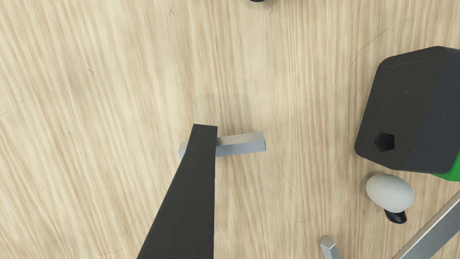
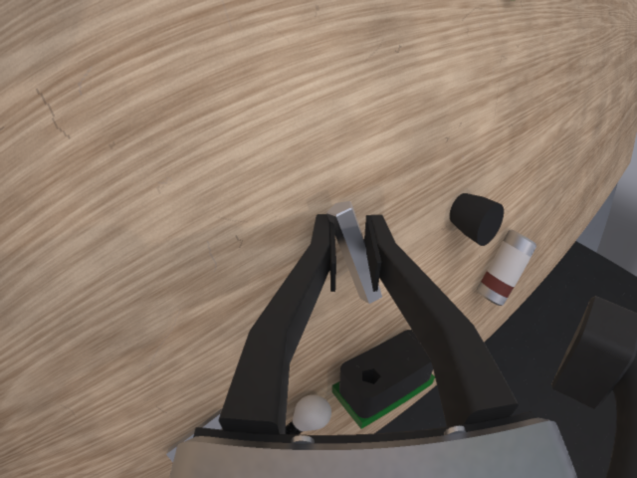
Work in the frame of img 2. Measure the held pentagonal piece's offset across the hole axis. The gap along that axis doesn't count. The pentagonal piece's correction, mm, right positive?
5 mm
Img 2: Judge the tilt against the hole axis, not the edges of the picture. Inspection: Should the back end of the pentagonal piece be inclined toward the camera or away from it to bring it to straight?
The back end should be inclined 4° away from the camera.
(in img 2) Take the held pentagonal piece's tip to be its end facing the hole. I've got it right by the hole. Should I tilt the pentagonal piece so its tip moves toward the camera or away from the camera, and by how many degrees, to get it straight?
Tip toward the camera, 4°
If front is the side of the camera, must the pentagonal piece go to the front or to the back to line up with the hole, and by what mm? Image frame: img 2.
To the back, 6 mm.
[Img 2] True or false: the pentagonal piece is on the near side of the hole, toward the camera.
True
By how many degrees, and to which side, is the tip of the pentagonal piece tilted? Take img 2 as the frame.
19° to the right
